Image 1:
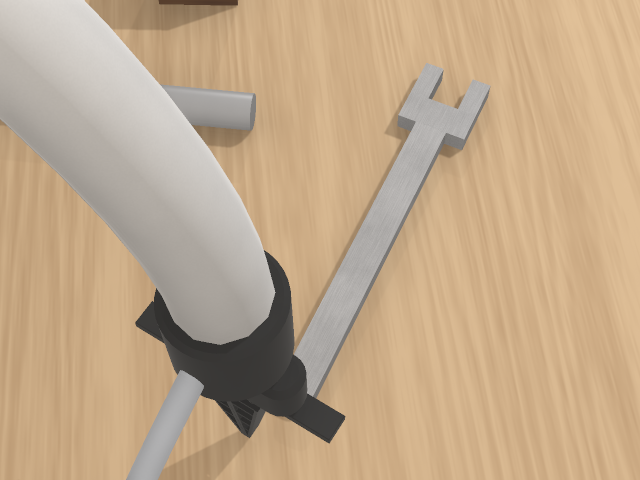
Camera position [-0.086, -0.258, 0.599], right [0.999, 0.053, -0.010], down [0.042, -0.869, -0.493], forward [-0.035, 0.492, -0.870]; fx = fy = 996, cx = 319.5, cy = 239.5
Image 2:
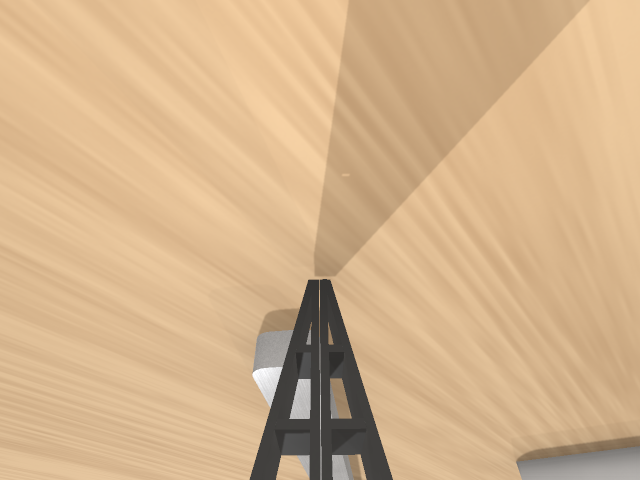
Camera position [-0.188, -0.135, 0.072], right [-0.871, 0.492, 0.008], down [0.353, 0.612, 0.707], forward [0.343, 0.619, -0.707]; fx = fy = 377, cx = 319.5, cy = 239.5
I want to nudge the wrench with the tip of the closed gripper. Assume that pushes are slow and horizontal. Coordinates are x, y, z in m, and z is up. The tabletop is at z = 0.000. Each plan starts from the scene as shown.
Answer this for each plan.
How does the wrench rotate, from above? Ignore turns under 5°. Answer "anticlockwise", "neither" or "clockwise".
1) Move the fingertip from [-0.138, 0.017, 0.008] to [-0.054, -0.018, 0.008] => anticlockwise
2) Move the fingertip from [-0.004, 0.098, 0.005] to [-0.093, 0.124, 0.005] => anticlockwise
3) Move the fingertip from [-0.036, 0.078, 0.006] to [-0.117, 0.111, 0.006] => clockwise
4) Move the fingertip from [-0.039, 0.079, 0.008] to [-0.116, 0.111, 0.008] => clockwise
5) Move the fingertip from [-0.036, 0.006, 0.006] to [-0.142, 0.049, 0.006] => clockwise
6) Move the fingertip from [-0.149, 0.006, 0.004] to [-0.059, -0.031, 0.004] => anticlockwise
